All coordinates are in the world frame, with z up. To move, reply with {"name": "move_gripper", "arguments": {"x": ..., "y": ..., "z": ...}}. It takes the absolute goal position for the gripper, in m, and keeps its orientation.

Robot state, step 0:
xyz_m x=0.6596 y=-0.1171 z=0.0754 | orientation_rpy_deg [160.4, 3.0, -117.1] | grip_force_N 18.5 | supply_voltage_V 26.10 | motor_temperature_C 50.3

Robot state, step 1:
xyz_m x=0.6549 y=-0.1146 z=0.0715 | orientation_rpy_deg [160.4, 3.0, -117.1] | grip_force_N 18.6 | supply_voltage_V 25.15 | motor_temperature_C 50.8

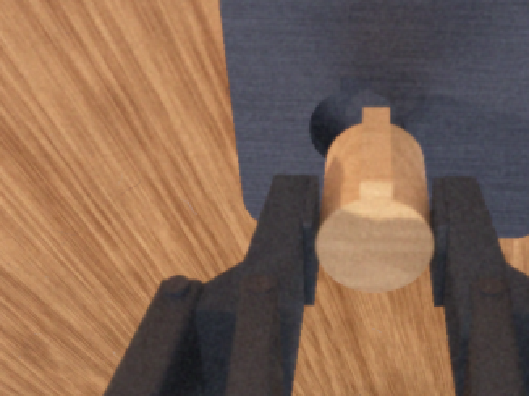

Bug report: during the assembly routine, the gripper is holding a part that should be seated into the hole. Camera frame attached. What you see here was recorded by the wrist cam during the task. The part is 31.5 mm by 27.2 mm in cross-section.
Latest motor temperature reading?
50.8 C
